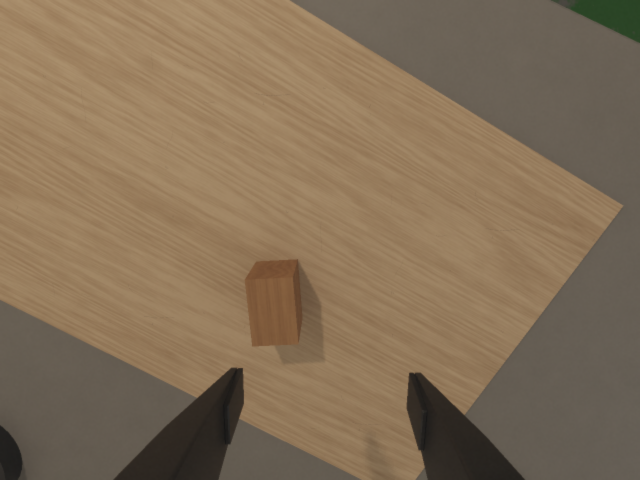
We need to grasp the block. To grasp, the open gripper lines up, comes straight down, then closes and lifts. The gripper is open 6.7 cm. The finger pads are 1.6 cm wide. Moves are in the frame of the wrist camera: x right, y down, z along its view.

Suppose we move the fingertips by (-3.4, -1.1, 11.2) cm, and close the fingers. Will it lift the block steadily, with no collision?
Yes.

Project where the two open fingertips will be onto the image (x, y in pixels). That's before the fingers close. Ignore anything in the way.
(225, 310) and (322, 312)

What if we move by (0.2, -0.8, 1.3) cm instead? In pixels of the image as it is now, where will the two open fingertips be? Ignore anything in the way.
(254, 357) and (405, 361)

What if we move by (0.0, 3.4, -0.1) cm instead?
(243, 470) and (408, 476)

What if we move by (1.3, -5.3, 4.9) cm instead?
(286, 253) and (412, 255)

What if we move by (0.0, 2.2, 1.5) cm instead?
(250, 422) and (400, 426)

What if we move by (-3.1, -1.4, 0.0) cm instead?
(169, 351) and (332, 355)

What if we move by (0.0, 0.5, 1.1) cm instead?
(249, 388) and (403, 393)

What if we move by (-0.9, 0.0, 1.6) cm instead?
(230, 372) and (379, 376)

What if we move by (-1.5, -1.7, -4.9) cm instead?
(158, 389) and (390, 395)
